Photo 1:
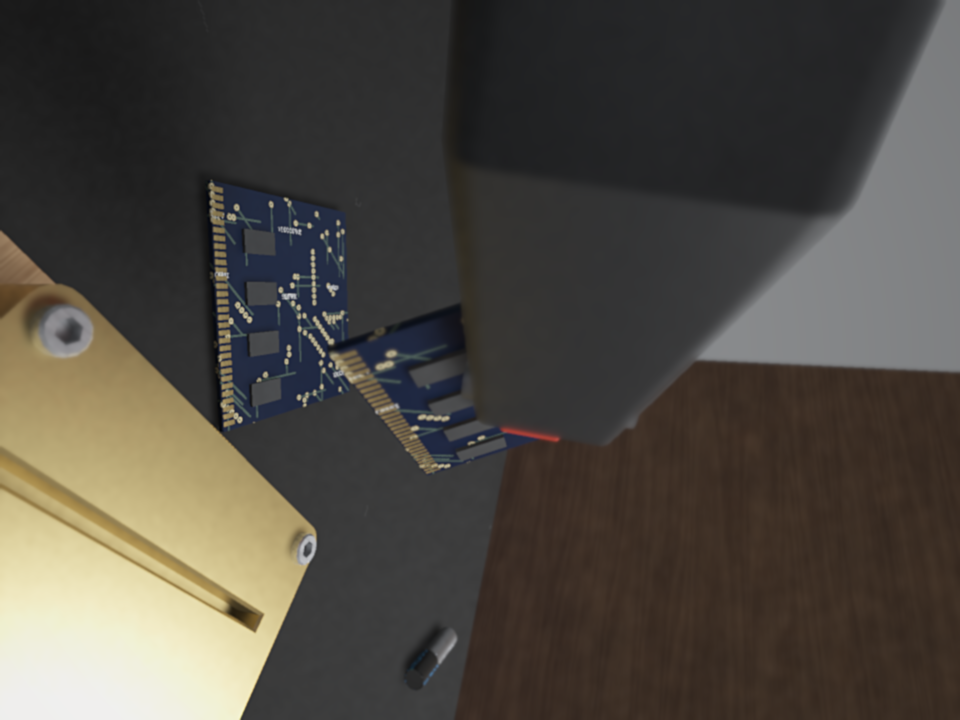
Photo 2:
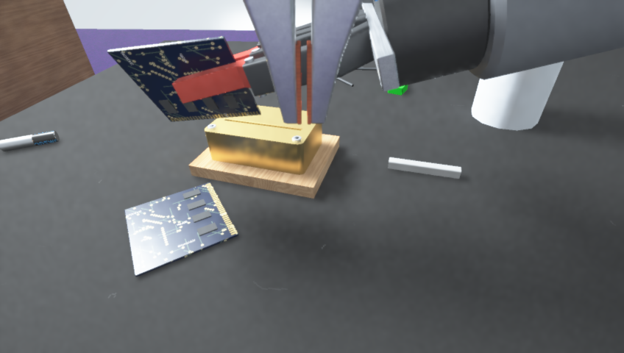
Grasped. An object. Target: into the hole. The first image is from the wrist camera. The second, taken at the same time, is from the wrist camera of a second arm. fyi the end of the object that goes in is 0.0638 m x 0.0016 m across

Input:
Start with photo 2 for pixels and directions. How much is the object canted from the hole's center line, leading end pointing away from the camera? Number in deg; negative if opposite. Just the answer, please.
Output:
24
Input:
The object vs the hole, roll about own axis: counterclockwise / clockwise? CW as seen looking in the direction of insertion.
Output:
counterclockwise
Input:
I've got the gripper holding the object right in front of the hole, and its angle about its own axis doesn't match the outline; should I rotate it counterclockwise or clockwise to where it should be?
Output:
Rotate it 13° clockwise.
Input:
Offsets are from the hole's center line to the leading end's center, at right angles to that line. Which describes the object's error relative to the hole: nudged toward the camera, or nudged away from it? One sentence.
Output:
It's nudged toward the camera.
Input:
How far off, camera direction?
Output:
24.0 mm too close to the camera.
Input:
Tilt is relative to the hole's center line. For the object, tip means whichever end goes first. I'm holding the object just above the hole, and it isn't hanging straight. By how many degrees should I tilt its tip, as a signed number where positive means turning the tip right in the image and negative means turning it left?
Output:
-14°
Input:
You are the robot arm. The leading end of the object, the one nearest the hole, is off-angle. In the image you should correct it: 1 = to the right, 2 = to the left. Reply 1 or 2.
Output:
2
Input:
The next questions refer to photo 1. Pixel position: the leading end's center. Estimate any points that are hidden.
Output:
[388, 426]
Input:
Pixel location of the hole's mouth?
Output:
[155, 560]
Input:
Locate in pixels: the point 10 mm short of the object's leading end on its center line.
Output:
[434, 411]
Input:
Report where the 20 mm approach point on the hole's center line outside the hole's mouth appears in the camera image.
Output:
[259, 583]
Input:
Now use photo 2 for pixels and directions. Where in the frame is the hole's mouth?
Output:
[262, 124]
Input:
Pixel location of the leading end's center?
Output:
[215, 117]
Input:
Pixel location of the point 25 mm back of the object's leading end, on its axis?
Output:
[197, 92]
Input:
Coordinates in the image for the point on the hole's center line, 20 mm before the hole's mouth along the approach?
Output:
[258, 100]
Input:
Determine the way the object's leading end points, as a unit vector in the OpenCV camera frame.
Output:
[0.16, 0.45, 0.88]
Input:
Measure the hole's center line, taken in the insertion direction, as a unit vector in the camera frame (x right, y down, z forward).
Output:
[0.03, 0.81, 0.59]
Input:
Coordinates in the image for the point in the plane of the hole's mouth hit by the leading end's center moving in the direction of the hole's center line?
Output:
[221, 145]
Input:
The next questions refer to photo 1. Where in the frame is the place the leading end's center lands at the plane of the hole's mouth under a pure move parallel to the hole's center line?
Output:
[300, 417]
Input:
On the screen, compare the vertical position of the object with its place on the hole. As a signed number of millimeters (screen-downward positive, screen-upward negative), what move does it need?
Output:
+28.6 mm
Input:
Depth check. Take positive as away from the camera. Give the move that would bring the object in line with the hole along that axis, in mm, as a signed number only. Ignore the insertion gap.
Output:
-27.9
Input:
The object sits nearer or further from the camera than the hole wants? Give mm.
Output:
Further, 27.9 mm.
